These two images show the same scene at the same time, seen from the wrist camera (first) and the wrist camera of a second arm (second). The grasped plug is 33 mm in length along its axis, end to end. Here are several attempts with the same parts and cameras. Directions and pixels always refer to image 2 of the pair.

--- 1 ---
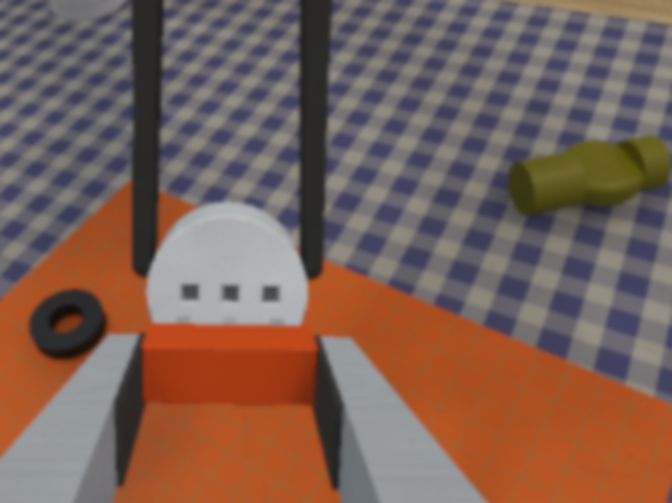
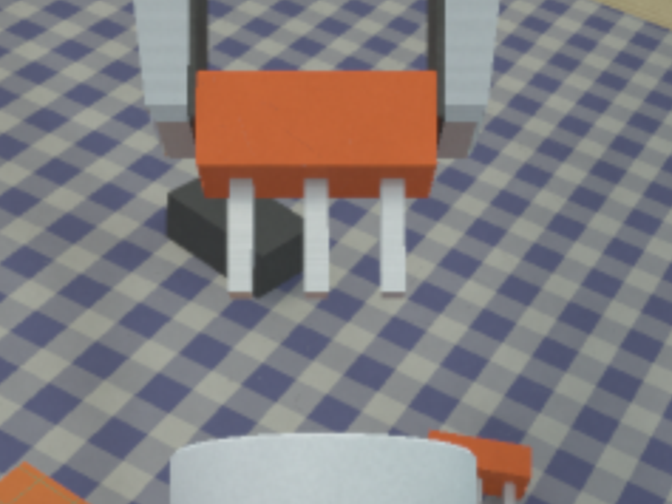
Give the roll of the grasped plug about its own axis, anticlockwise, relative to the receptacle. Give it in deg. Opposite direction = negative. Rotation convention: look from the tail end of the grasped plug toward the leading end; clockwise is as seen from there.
0
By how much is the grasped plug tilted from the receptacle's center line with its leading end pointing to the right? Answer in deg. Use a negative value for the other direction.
0
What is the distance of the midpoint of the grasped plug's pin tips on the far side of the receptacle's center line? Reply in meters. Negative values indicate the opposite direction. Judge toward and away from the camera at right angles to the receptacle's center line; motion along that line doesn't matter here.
0.000
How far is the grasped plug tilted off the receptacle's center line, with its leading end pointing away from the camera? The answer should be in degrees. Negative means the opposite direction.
0
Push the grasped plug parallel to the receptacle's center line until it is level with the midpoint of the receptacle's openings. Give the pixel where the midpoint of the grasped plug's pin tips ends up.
(316, 458)
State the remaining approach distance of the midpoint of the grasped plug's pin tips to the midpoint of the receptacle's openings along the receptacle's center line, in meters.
0.026 m

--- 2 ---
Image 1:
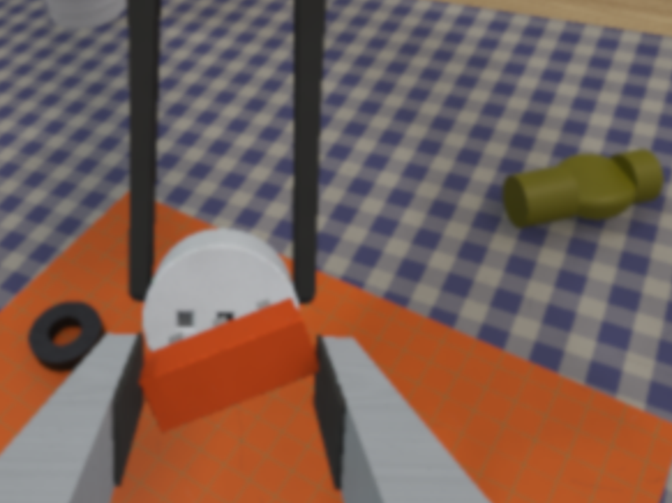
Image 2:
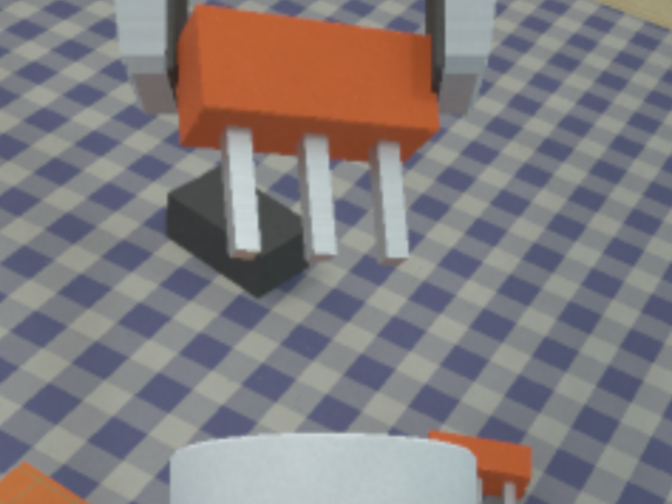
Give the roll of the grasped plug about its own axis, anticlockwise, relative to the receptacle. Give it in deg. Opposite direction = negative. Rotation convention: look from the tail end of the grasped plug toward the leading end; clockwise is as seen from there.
22
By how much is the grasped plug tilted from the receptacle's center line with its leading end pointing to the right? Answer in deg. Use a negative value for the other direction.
5
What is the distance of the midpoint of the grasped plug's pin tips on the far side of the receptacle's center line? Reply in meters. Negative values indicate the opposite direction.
-0.009
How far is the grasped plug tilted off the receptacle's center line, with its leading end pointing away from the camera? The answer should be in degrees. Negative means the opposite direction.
0
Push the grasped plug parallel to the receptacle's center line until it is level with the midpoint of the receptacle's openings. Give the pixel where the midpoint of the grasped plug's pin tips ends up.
(321, 448)
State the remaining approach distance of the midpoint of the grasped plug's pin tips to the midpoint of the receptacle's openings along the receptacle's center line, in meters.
0.029 m
